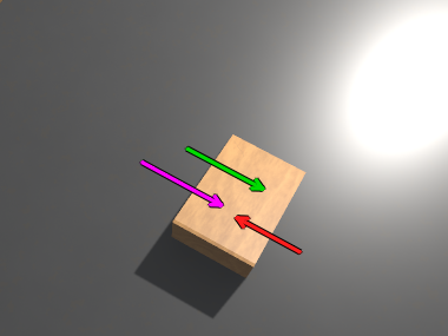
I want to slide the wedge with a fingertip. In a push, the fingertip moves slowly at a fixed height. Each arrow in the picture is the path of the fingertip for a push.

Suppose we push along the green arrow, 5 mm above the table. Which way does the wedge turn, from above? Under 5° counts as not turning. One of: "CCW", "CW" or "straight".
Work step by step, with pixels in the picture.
The push goes from (187, 148) to (262, 188).
In the picture, it goes mostly right.
The center of mass is at (232, 213).
The push's line passes above the center of mass.
Pushing right, above the center of mass, turns it clockwise.
Answer: CW
